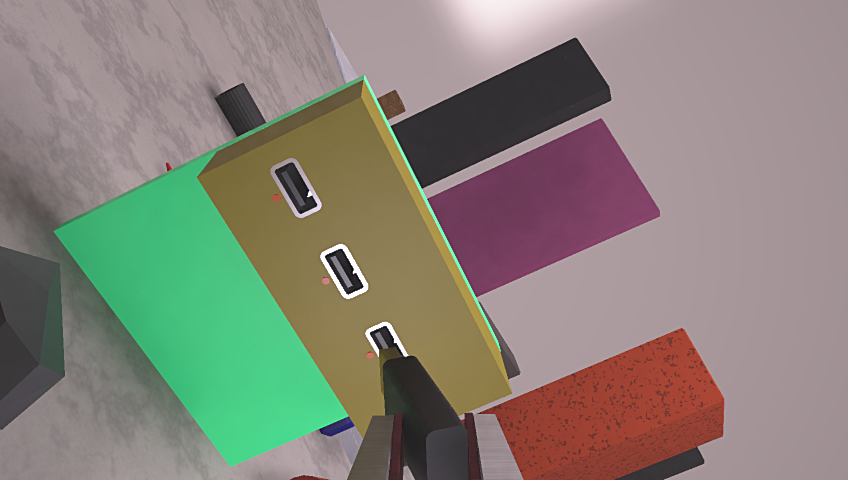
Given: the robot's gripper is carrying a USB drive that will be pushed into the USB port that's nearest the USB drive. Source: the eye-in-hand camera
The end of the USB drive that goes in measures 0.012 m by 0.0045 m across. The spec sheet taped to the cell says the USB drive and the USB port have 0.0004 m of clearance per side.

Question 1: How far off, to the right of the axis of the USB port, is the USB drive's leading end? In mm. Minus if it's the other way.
-0.1
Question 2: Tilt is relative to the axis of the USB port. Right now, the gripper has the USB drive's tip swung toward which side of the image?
Left
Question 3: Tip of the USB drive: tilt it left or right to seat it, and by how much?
Right by 14.7°
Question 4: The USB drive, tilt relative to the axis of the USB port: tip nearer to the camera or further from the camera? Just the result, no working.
further
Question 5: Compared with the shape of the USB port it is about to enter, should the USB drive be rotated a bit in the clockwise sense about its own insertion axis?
No
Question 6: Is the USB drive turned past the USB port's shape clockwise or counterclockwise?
clockwise
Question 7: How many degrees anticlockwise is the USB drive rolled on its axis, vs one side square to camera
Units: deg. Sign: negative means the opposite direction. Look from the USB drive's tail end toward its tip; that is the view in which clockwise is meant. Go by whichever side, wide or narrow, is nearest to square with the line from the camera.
-25.1
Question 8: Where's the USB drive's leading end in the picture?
(388, 369)
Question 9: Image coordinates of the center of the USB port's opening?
(388, 346)
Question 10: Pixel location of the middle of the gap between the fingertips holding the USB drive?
(434, 434)
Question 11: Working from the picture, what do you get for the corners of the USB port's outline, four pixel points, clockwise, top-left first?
(368, 332), (386, 324), (407, 361), (389, 368)
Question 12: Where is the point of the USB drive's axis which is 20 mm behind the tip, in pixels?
(410, 406)
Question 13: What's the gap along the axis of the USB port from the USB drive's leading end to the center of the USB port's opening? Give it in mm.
10.8 mm
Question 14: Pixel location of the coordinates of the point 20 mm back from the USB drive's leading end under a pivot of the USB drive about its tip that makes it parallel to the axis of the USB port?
(388, 417)
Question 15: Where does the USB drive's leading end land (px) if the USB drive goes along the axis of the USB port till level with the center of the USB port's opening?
(387, 347)
